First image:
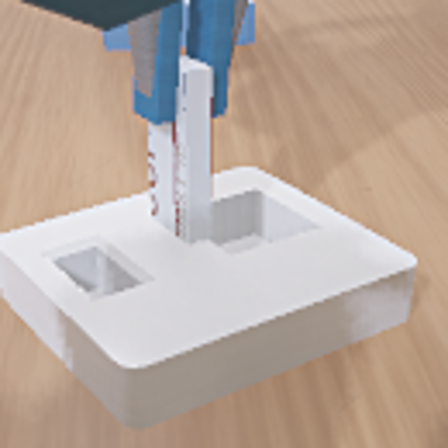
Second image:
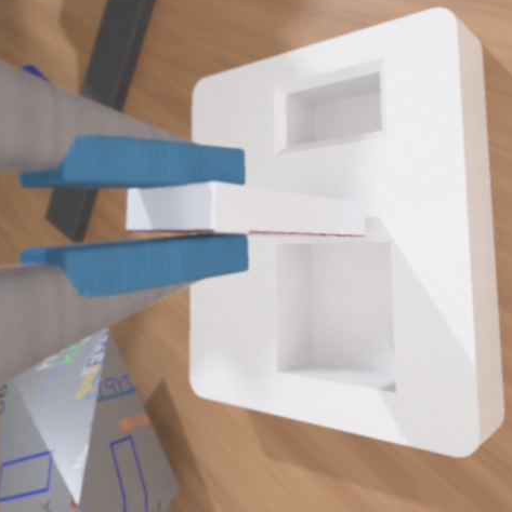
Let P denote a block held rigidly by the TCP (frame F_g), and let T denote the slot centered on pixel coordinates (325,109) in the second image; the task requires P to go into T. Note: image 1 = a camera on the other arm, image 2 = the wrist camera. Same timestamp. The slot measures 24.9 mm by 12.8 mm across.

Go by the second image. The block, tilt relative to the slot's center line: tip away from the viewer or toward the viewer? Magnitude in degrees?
Away, 1°
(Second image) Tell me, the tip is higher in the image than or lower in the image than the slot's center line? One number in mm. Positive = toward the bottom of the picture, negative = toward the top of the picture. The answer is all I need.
23.4
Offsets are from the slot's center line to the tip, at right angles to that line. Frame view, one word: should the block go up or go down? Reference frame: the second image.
up
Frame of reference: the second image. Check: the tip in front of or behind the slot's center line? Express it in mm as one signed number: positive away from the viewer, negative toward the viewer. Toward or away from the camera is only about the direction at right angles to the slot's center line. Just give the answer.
-8.2
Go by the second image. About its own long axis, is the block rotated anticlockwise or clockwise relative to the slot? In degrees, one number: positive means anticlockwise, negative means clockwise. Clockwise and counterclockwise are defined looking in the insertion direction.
-2
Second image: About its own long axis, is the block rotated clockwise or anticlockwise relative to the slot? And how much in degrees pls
Clockwise, 2°
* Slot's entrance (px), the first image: (95, 265)
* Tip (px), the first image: (181, 228)
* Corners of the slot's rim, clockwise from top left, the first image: (49, 253), (95, 239), (145, 278), (96, 295)
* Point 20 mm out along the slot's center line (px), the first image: (90, 188)
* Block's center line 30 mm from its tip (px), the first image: (178, 114)
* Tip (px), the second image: (325, 220)
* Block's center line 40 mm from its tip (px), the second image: (184, 209)
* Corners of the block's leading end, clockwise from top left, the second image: (289, 206), (365, 203), (365, 236), (289, 236)
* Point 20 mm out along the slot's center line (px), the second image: (268, 87)
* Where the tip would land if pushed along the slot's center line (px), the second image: (331, 221)
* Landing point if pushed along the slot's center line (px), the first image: (181, 237)
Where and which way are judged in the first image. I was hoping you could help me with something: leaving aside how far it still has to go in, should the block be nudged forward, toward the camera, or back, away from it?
forward
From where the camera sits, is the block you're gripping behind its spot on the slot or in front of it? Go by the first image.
Behind
